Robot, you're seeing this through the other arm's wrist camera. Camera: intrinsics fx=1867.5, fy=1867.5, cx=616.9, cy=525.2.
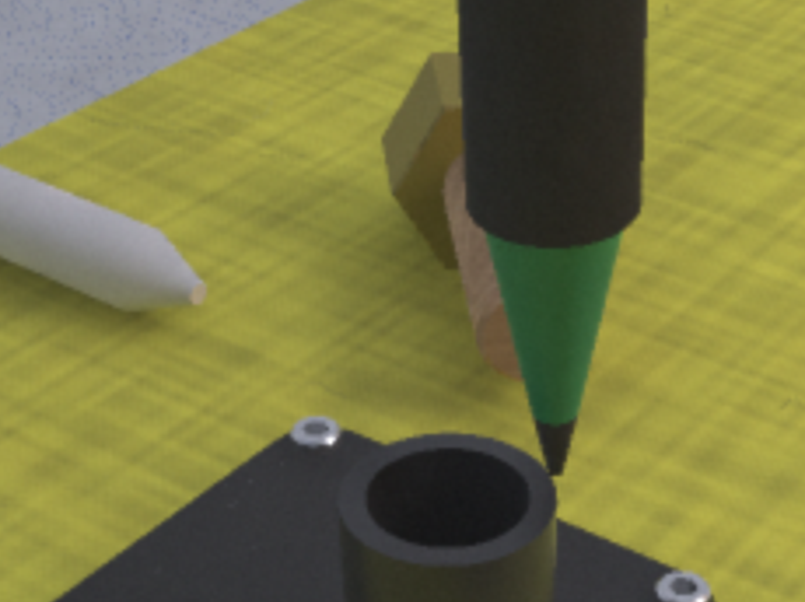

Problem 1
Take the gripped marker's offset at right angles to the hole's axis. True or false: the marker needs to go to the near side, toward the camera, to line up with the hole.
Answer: True

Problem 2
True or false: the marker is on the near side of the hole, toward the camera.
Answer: False

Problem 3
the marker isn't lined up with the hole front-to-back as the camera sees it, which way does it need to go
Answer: forward, toward the camera

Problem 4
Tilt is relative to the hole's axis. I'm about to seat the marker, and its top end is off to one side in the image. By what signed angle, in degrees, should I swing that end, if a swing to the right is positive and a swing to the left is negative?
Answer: 2°

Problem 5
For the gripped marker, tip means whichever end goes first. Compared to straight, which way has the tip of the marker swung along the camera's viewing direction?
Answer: Away from the camera

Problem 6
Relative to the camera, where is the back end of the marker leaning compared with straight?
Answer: Toward the camera

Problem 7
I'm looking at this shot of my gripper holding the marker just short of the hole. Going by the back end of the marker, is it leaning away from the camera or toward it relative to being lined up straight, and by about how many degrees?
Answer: Toward the camera, 2°

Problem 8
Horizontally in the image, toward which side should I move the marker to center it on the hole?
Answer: The left.

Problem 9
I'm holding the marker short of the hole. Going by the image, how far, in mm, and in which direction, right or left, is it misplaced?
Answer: 10.9 mm, right

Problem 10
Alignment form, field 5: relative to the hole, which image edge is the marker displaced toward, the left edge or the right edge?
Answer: Right edge
